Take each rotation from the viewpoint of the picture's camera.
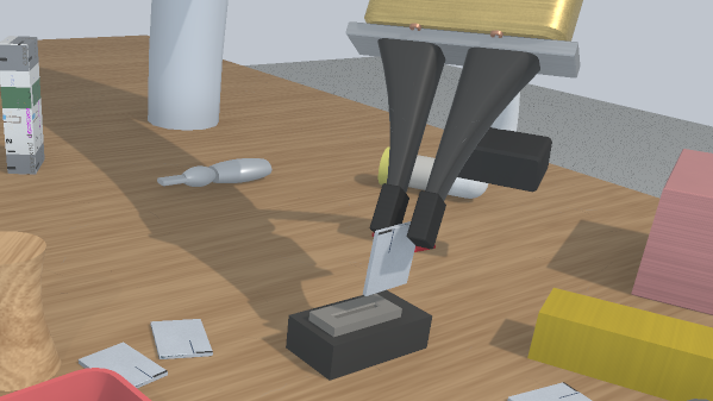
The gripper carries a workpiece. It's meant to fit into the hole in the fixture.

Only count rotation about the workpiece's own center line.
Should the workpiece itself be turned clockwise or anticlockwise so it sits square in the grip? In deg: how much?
anticlockwise, 27°

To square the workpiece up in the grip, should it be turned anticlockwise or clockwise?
anticlockwise

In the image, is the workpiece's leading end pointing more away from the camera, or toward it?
away
